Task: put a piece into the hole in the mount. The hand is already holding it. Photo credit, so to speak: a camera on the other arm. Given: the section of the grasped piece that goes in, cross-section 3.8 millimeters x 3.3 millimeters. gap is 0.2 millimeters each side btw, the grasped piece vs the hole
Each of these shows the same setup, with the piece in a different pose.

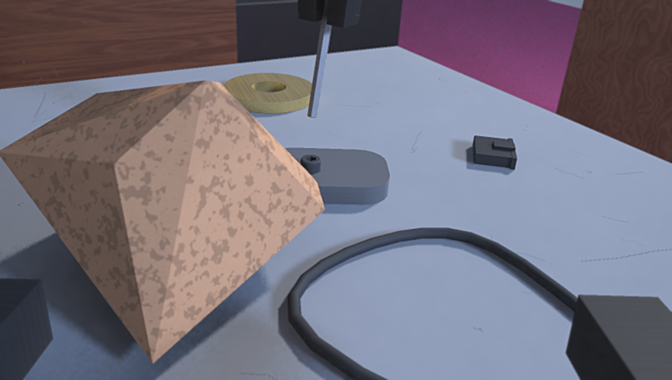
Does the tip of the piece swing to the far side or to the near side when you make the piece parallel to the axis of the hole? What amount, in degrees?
Far side, 4.6°
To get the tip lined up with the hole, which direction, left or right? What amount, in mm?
Right, 0.1 mm
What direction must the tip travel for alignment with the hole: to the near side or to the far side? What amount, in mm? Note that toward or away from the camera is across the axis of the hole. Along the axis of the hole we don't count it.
Far side, 0.1 mm
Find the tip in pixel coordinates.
(312, 116)
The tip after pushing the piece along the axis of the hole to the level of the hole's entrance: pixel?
(310, 158)

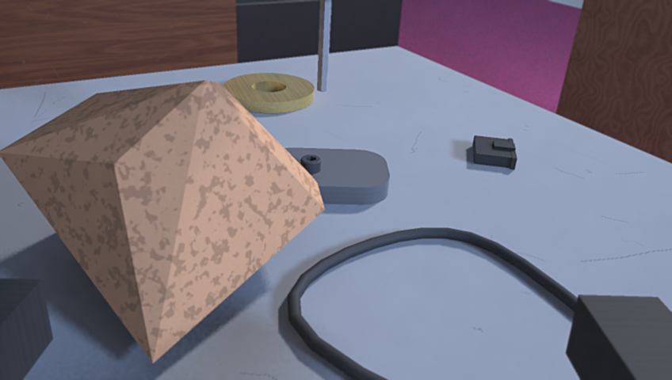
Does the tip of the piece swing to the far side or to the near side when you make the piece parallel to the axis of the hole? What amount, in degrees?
Near side, 5.1°
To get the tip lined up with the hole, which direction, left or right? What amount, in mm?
Left, 3.1 mm
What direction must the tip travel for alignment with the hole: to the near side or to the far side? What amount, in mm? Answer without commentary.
Far side, 6.0 mm
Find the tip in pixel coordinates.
(321, 90)
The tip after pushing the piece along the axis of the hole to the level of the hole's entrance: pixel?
(318, 165)

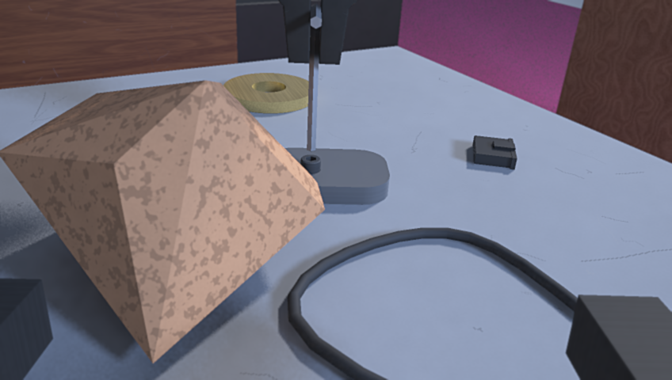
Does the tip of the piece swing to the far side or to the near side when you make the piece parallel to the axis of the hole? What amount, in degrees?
0.0°
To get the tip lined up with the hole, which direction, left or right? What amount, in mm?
0.0 mm
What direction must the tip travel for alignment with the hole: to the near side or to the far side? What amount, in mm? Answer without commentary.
0.0 mm
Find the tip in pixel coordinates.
(311, 149)
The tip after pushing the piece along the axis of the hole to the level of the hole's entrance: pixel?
(310, 158)

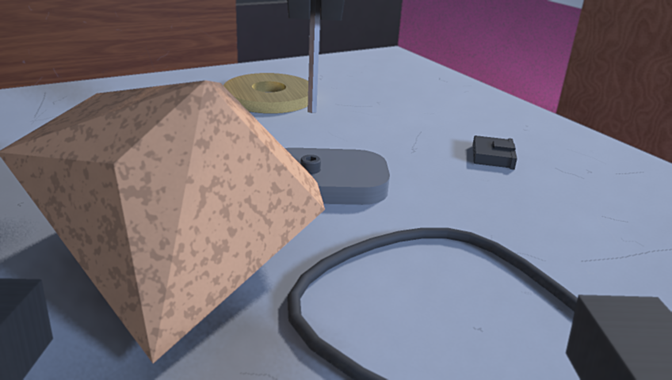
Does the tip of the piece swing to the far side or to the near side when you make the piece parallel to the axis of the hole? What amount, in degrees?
0.0°
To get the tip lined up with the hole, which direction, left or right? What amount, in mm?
Right, 0.1 mm
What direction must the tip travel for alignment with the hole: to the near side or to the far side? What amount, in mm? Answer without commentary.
Near side, 2.0 mm
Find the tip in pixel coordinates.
(312, 111)
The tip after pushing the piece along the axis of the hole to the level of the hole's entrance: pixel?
(310, 156)

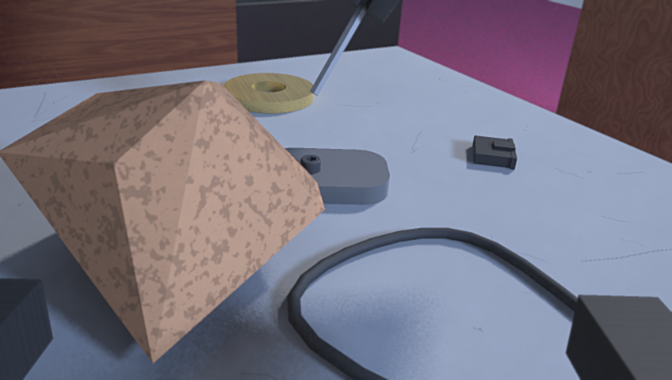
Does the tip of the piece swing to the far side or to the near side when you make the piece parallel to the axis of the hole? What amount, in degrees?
Far side, 16.2°
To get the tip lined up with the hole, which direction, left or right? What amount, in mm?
Left, 0.2 mm
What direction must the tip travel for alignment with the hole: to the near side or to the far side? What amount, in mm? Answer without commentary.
Near side, 5.3 mm
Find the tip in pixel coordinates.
(313, 93)
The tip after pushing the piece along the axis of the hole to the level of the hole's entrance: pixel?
(311, 152)

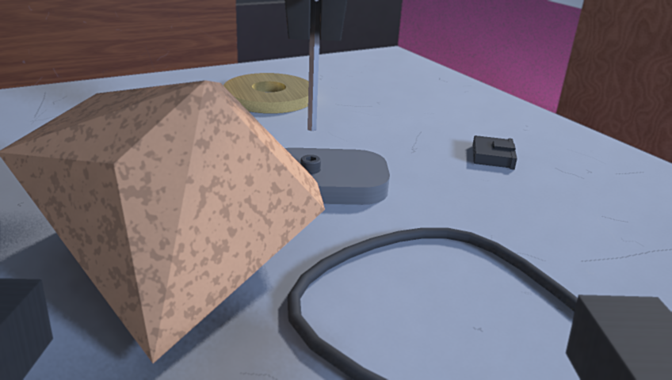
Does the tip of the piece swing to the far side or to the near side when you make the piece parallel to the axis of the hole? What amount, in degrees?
Near side, 0.1°
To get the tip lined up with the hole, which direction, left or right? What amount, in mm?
0.0 mm
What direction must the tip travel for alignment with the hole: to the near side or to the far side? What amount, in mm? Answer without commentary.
0.0 mm
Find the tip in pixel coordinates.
(311, 129)
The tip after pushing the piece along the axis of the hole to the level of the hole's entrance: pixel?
(310, 158)
